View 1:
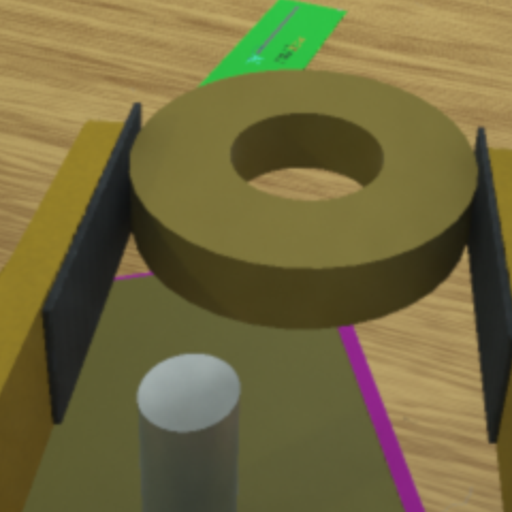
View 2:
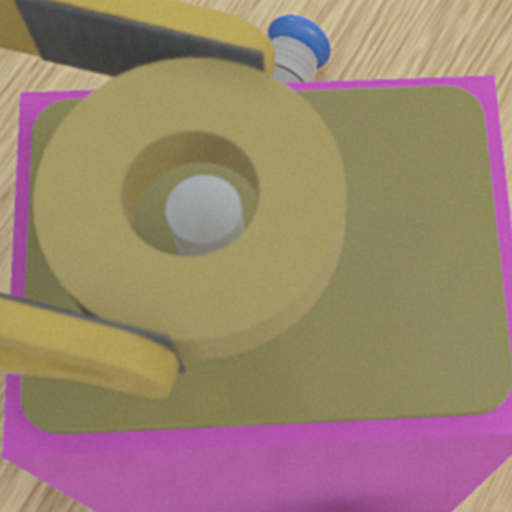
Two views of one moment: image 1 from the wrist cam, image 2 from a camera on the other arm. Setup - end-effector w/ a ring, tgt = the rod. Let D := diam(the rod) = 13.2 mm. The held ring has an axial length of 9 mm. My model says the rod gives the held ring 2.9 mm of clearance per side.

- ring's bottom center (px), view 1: (304, 211)
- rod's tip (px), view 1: (189, 391)
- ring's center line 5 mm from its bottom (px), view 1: (306, 179)
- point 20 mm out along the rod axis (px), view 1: (188, 273)
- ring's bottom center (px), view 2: (198, 221)
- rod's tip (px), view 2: (203, 208)
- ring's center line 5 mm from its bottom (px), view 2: (194, 205)
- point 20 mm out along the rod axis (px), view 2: (188, 150)
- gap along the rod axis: 25.6 mm
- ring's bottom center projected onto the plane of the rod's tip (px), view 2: (217, 286)
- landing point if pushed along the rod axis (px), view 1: (295, 358)

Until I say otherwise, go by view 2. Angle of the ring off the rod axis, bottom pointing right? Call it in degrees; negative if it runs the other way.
0

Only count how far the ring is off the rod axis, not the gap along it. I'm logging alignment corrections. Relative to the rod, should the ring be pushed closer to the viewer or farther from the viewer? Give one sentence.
It should be pushed farther from the viewer.

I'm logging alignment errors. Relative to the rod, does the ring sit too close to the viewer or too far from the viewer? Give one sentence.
It sits too close to the viewer.

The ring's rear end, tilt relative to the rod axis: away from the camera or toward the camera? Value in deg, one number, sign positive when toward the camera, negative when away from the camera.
0
